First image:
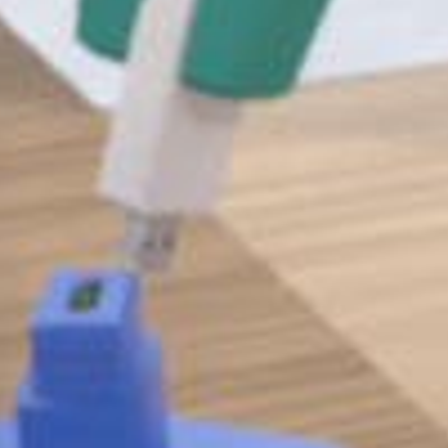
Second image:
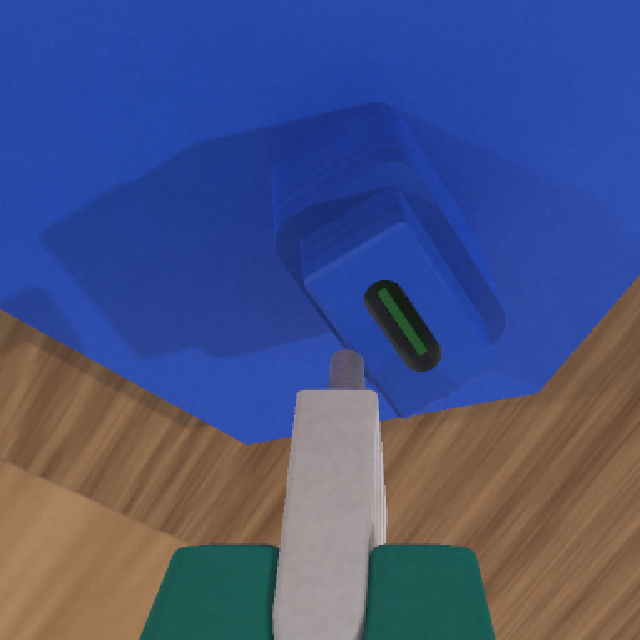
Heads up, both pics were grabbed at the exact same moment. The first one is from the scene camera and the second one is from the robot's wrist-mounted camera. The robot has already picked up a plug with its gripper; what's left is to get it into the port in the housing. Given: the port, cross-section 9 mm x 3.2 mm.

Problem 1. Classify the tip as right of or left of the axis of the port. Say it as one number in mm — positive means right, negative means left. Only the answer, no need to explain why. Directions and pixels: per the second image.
-5.0
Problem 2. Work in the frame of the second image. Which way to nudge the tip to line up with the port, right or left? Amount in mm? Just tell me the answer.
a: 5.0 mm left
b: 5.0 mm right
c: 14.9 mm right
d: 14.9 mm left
b
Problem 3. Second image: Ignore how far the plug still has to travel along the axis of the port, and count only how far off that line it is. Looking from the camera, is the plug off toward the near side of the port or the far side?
Far side
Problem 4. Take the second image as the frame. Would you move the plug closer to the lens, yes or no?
Yes
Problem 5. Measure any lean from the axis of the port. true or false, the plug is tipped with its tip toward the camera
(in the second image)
true
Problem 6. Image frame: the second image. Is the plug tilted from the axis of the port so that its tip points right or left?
Right
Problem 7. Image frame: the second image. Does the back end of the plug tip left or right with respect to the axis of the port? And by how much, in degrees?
Left, 9.9°
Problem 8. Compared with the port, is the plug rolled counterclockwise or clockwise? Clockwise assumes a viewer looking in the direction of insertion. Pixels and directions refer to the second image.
Clockwise
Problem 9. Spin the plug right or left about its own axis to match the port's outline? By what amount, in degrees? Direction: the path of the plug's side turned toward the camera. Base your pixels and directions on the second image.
Left, 28.2°
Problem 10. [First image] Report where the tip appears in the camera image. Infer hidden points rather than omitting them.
[140, 270]
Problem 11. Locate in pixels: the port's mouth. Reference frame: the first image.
[84, 295]
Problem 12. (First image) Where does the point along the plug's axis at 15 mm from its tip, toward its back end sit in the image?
[175, 128]
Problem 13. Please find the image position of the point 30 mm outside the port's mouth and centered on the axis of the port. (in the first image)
[63, 10]
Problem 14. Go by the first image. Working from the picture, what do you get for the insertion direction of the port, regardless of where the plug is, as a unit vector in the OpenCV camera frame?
[0.02, 0.92, 0.39]
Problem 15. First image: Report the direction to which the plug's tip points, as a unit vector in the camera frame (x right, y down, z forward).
[-0.25, 0.95, 0.19]
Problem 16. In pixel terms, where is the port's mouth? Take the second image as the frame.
[403, 326]
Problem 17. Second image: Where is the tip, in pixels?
[349, 384]
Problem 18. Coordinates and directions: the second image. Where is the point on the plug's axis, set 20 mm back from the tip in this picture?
[333, 593]
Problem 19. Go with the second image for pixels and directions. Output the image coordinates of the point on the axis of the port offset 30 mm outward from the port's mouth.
[452, 544]
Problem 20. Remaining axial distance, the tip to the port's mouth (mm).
2.3 mm
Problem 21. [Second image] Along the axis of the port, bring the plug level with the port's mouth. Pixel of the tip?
[347, 370]
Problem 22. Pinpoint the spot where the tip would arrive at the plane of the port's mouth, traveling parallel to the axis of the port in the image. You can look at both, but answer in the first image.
[142, 291]
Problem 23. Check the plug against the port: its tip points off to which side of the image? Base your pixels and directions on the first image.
Left
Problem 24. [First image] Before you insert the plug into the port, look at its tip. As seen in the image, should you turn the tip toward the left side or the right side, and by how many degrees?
The right side, 17.2 degrees
